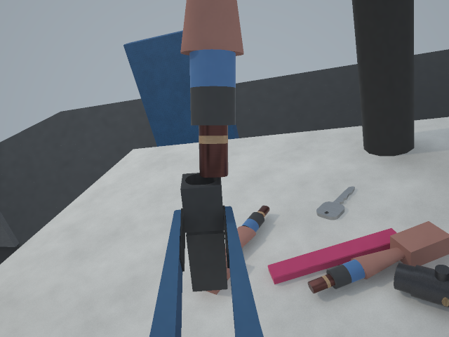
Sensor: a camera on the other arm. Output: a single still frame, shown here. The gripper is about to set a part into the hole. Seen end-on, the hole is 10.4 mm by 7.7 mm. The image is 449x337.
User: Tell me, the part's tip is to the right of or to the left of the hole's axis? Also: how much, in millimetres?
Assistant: 4 mm right
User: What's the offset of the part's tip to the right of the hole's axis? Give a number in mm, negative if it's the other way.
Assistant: 4
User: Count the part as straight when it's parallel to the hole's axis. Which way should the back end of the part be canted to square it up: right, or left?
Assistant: It should be canted left.
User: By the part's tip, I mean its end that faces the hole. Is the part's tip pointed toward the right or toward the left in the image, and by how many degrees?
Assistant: Toward the left, 4°
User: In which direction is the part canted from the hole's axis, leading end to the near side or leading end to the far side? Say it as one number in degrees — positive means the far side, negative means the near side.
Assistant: -18
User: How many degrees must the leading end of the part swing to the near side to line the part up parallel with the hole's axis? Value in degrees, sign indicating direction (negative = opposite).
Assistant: -18
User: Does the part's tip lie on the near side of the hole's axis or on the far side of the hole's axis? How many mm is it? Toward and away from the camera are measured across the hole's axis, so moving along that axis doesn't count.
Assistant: 2 mm to the near side
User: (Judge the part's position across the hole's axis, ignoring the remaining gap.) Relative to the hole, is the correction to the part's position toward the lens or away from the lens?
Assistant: Away from the lens
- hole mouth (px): [201, 179]
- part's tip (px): [213, 175]
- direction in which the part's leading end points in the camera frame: [0.01, 0.99, 0.14]
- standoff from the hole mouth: 2 mm
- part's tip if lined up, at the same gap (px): [200, 174]
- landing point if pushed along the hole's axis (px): [214, 180]
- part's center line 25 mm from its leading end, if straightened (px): [208, 99]
